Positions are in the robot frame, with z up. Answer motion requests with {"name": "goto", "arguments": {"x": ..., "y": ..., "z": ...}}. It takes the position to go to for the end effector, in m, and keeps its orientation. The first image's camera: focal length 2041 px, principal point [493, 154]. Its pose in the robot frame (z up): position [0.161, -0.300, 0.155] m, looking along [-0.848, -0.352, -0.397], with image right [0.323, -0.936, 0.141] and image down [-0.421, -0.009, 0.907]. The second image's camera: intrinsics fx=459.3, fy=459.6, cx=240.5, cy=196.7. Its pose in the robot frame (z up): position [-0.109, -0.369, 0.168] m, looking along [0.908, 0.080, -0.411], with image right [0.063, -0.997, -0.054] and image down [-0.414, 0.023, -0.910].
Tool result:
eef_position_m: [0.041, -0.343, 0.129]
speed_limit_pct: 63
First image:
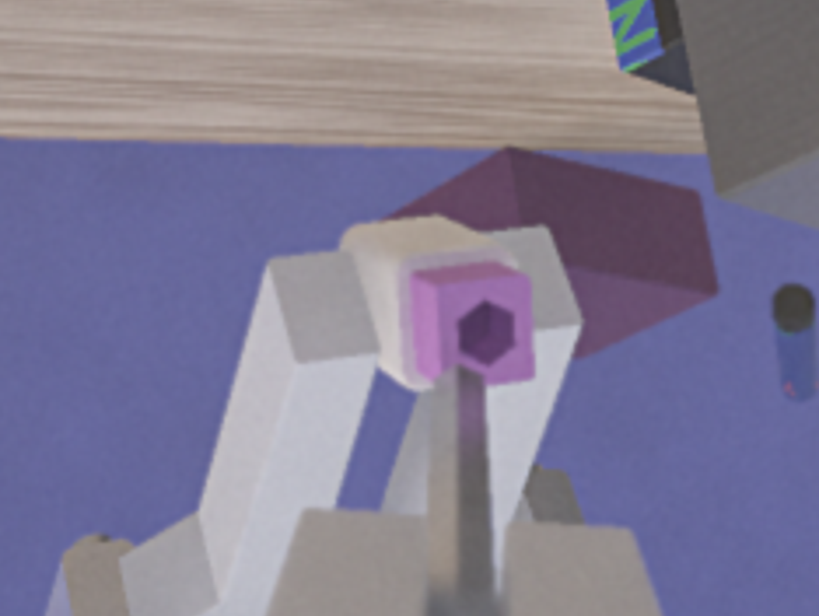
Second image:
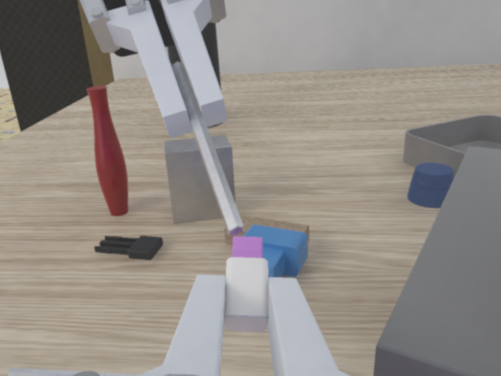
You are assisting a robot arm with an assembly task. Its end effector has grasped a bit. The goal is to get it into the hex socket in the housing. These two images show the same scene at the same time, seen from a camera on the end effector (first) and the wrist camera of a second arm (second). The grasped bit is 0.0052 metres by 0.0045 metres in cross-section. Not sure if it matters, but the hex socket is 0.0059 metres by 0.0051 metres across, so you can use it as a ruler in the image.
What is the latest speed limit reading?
63%
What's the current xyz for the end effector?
[0.041, -0.343, 0.129]
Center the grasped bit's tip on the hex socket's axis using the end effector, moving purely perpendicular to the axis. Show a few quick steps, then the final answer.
Now at [0.041, -0.343, 0.129]
Move by [0.002, -0.003, -0.004]
x: 0.041 + 0.002 = 0.043
y: -0.343 - 0.003 = -0.346
z: 0.129 - 0.004 = 0.125
Answer: {"name": "goto", "arguments": {"x": 0.043, "y": -0.346, "z": 0.125}}
